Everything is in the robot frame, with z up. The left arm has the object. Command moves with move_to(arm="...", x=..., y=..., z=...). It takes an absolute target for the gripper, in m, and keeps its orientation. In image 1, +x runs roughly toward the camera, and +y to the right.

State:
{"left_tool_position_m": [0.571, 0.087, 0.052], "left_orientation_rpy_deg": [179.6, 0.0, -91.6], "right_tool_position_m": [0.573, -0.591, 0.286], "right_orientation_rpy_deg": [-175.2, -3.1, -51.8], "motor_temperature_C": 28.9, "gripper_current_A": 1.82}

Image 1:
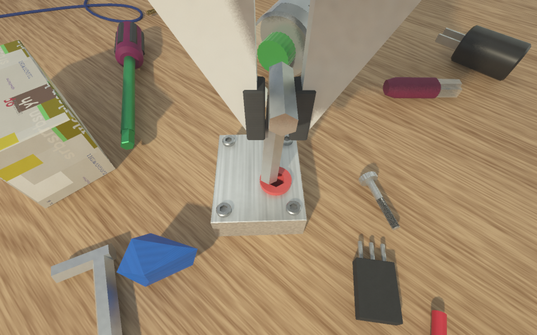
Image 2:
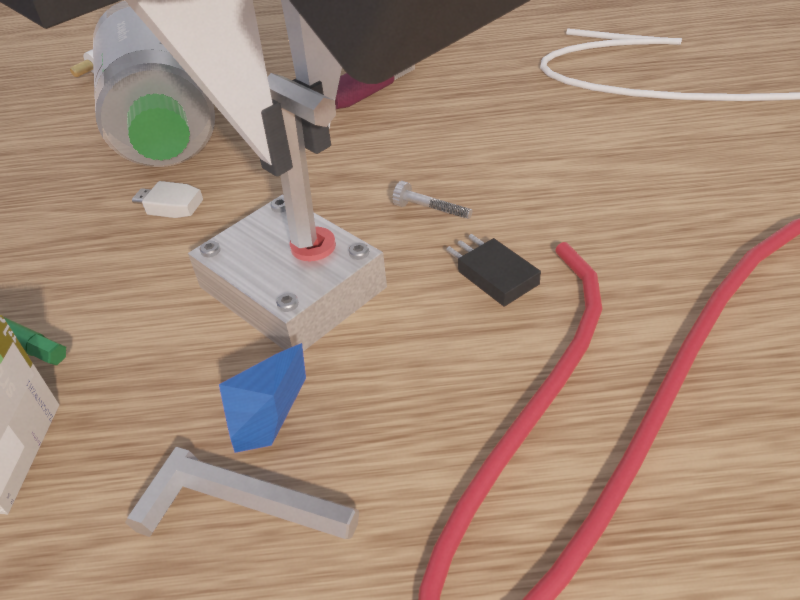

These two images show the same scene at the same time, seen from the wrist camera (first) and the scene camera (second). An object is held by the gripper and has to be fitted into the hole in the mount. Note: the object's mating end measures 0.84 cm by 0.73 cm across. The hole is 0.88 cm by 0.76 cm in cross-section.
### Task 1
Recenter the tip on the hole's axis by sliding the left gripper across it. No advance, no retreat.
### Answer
move_to(arm="left", x=0.571, y=0.090, z=0.052)
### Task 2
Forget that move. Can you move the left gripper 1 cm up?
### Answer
move_to(arm="left", x=0.571, y=0.087, z=0.062)
